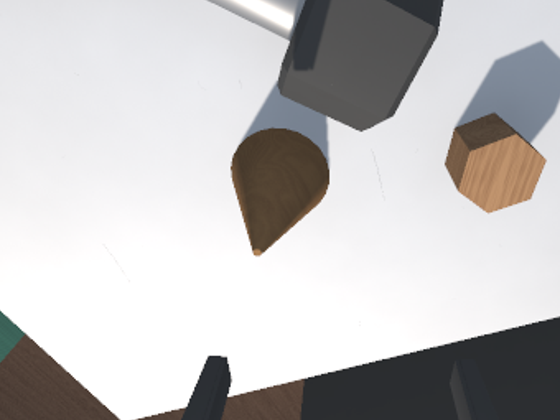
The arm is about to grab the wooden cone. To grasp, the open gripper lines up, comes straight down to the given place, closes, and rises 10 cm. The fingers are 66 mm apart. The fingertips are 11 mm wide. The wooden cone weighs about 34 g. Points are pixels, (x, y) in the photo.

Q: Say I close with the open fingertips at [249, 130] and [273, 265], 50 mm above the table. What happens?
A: It's held firmly, and lifts cleanly.
